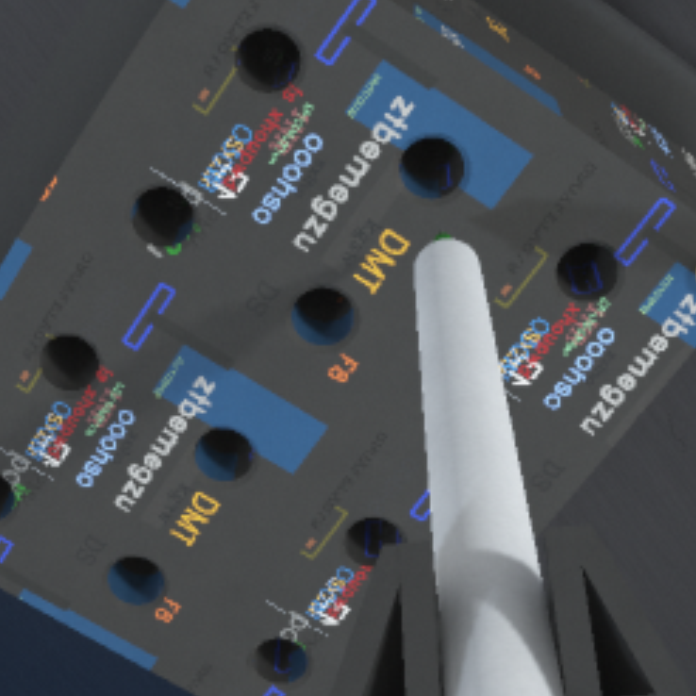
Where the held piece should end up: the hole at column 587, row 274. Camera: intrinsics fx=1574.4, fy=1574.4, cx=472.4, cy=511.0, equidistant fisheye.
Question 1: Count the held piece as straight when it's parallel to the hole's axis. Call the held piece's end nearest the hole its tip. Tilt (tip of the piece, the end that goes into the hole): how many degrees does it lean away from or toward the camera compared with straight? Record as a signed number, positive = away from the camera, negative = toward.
3°
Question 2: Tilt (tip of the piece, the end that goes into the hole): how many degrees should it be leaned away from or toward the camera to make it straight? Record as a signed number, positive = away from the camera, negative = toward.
-3°
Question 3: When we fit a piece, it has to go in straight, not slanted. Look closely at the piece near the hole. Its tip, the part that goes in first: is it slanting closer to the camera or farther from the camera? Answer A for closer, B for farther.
B
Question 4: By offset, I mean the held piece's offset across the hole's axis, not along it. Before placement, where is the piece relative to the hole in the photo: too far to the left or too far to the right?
It's too far to the left.
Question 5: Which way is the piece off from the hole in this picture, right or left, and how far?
Left, 19 mm
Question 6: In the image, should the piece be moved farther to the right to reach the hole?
Yes
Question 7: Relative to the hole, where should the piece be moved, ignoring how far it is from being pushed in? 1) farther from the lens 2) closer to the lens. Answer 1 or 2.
1
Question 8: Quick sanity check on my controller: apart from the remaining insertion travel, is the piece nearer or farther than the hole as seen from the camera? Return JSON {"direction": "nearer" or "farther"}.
{"direction": "nearer"}
